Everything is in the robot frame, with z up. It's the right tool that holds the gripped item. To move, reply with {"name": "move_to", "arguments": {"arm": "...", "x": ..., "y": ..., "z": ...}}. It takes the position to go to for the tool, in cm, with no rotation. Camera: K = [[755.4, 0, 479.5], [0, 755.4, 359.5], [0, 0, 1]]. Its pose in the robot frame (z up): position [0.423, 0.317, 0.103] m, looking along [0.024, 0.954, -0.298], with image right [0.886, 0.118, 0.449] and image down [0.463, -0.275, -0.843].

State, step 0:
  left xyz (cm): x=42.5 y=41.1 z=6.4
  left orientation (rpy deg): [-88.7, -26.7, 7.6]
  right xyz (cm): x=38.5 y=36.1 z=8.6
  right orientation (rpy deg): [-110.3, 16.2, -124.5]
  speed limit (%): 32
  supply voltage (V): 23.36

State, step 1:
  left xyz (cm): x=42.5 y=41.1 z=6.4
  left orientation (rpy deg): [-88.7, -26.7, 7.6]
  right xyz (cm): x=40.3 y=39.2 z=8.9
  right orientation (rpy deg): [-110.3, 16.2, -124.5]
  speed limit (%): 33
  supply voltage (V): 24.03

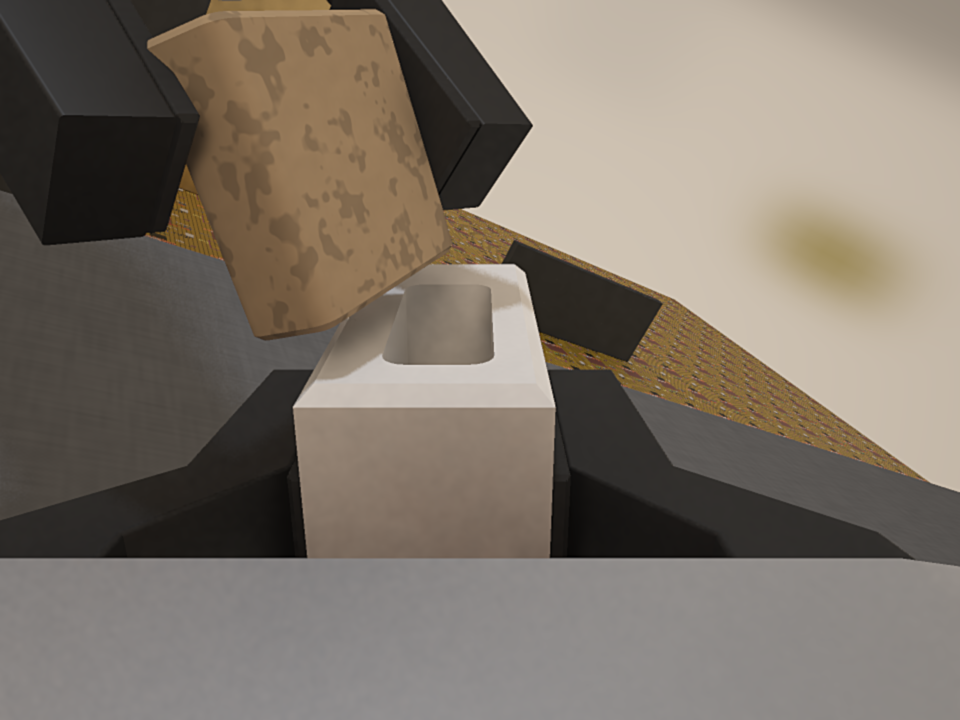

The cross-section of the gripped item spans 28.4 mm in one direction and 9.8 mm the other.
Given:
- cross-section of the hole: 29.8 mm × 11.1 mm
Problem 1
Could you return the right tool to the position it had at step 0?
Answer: {"name": "move_to", "arguments": {"arm": "right", "x": 38.5, "y": 36.1, "z": 8.6}}
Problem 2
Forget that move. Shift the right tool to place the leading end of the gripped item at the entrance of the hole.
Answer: {"name": "move_to", "arguments": {"arm": "right", "x": 41.2, "y": 39.7, "z": 8.9}}
